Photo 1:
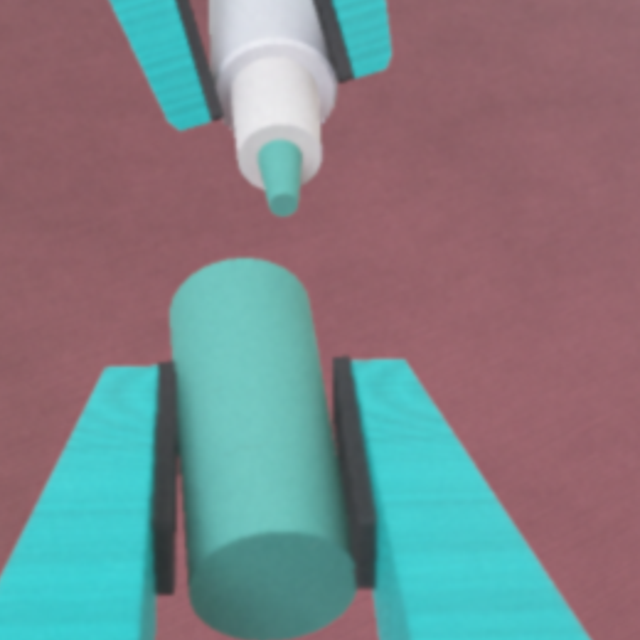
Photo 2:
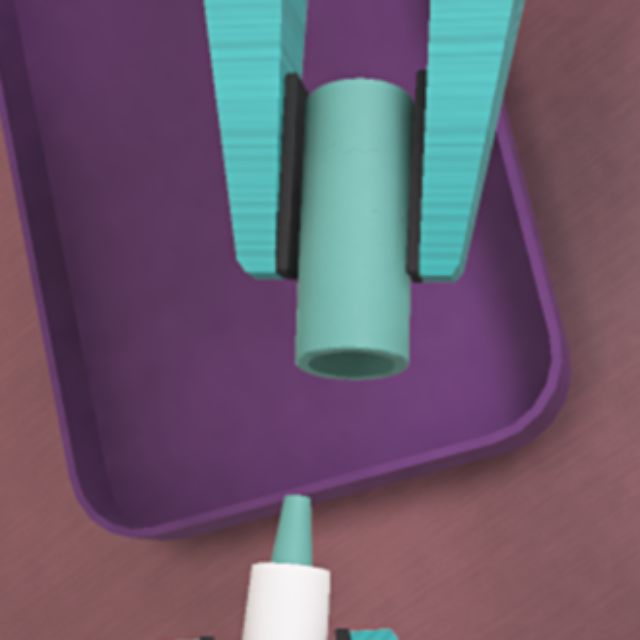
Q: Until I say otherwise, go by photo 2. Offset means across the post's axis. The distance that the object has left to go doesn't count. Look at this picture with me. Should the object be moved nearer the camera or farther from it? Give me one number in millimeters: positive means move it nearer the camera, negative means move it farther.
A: -0.9 mm

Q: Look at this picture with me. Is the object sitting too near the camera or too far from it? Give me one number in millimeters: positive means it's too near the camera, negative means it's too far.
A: +0.9 mm

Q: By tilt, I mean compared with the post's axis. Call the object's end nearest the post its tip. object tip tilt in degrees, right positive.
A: 3

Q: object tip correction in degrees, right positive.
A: -3

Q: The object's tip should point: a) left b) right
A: a

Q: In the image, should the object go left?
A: Yes

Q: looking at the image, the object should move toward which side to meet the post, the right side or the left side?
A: the left side
